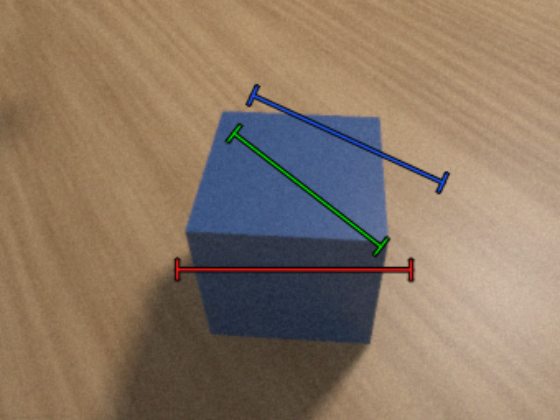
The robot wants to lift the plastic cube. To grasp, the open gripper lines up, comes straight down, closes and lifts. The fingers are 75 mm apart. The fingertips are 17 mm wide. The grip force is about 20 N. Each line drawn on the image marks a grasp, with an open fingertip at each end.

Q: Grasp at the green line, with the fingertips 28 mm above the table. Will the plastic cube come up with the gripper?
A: No.
